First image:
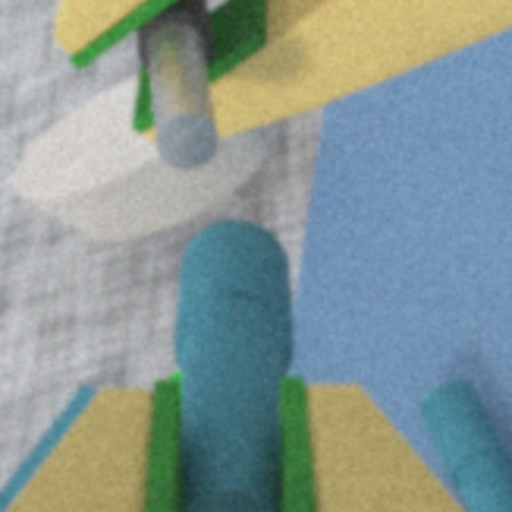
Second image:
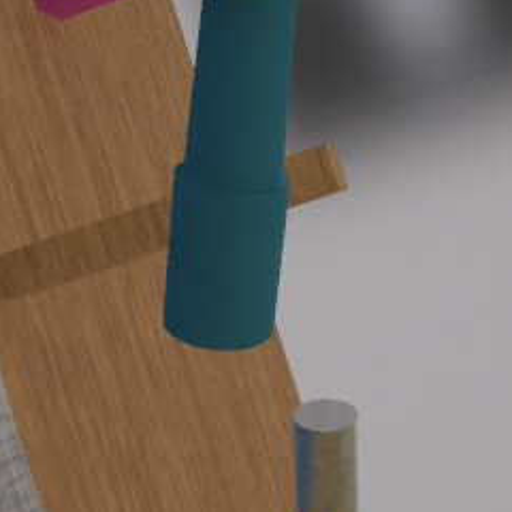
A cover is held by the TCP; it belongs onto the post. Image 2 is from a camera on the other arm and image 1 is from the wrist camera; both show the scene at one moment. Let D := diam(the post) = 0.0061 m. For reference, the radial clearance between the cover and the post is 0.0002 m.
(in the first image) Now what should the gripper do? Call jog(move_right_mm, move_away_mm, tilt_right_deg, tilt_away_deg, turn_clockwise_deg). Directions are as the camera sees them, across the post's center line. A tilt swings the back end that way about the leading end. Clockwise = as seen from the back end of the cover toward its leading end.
jog(-2.8, -10.1, 5, 7, 0)
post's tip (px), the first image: (187, 141)
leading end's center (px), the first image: (235, 269)
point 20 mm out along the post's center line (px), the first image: (200, 248)
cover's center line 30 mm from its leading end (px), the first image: (232, 440)
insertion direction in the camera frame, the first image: [-0.09, -0.33, 0.94]
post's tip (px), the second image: (325, 414)
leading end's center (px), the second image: (218, 327)
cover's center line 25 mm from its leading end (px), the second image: (243, 65)
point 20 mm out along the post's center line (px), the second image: (321, 214)
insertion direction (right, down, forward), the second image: [0.01, 0.93, 0.37]
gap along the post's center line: 8 mm
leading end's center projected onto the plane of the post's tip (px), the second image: (222, 400)
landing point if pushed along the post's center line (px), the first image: (228, 227)
